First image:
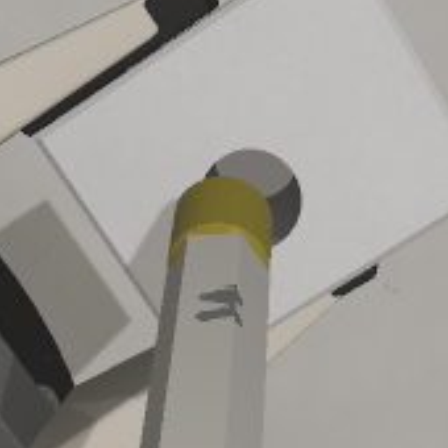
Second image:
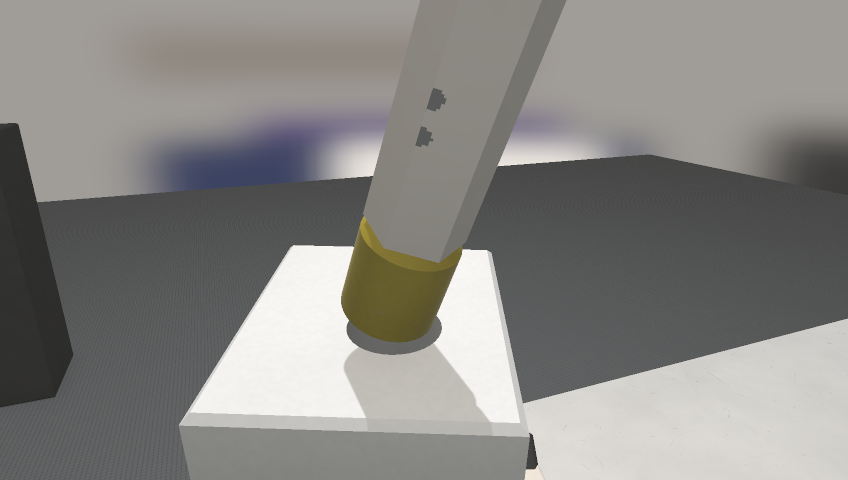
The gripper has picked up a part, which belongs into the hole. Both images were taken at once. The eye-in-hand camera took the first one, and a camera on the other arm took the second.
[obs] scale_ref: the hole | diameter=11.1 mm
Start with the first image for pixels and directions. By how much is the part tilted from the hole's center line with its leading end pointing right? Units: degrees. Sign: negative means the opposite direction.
1
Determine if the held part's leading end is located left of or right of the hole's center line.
Left
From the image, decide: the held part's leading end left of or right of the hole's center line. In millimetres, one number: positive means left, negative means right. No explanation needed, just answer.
3
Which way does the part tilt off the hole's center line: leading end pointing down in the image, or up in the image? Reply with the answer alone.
Up
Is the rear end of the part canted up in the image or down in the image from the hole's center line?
Down
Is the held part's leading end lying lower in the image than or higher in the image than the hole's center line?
Lower
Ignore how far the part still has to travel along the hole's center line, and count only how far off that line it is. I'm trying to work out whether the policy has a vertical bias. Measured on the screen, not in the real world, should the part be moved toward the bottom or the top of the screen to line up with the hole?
Top
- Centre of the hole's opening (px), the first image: (250, 201)
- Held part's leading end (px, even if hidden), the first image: (223, 216)
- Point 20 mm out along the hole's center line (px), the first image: (245, 235)
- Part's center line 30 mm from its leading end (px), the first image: (207, 384)
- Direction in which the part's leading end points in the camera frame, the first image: [0.03, -0.63, 0.78]
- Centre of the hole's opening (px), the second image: (394, 326)
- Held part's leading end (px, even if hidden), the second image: (386, 312)
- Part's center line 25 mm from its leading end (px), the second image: (459, 97)
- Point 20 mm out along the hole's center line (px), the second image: (392, 157)
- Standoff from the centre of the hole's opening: 4 mm
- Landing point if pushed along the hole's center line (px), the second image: (386, 340)
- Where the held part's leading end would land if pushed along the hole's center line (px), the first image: (225, 210)
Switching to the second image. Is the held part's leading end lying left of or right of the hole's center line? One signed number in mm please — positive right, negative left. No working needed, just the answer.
-1
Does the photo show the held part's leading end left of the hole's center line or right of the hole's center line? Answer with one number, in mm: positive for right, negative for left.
-1
